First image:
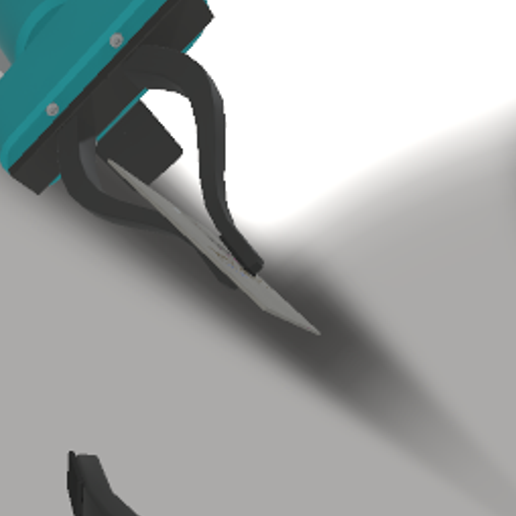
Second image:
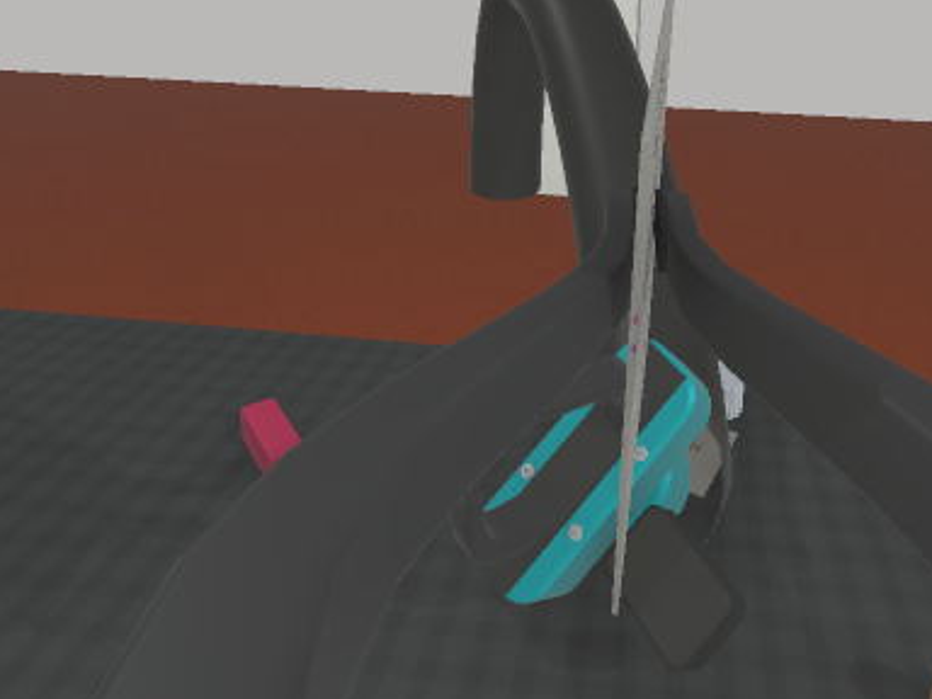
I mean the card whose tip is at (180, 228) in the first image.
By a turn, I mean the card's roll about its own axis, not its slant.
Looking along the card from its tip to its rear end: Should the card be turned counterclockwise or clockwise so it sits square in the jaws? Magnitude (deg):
Clockwise, 7°
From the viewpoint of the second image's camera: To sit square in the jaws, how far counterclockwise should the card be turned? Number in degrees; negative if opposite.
7
